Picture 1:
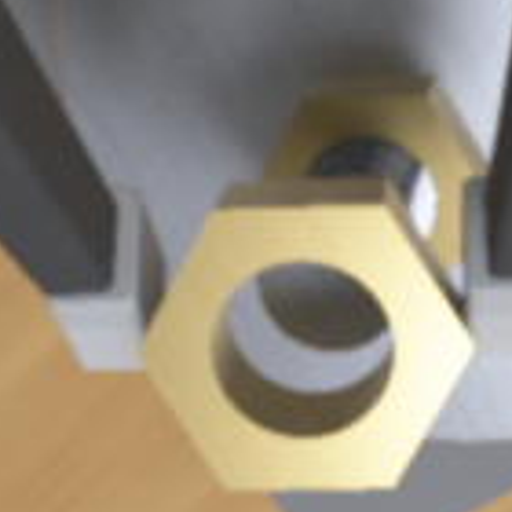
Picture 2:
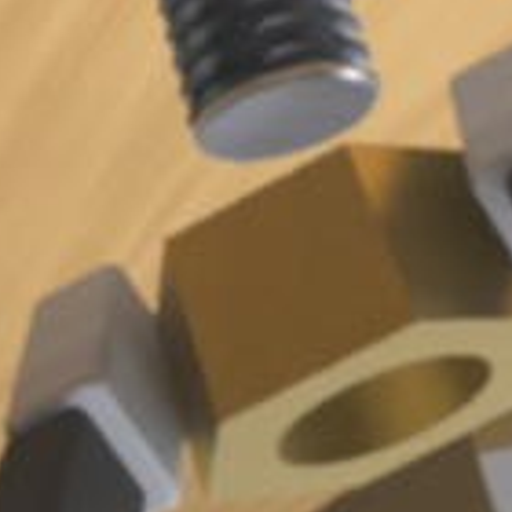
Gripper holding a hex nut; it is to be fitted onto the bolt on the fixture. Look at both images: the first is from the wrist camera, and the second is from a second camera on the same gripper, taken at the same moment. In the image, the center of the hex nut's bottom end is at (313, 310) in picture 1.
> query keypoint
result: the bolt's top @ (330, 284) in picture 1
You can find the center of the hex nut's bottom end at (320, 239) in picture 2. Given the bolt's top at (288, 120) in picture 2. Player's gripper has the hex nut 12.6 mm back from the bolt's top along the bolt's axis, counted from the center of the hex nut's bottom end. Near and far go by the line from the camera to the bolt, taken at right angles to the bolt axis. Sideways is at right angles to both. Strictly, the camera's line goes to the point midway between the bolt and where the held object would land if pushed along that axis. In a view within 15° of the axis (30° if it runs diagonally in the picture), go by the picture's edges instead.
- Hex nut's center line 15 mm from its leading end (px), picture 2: (377, 390)
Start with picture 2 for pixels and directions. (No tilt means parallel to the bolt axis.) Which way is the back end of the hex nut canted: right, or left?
It's canted right.
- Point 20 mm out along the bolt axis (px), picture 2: (346, 317)
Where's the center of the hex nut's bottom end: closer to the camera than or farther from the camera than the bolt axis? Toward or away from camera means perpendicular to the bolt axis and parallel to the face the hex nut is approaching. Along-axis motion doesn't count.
Closer
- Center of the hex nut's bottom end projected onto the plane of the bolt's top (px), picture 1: (329, 277)
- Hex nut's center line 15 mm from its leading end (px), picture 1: (305, 345)
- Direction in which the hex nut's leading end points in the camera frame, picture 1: [0.00, -0.22, 0.98]
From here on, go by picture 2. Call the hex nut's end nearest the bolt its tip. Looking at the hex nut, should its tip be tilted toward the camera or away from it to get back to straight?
toward
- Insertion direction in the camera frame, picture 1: [0.09, -0.28, 0.95]
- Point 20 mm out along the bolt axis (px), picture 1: (304, 338)
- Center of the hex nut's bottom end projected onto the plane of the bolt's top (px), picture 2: (285, 118)
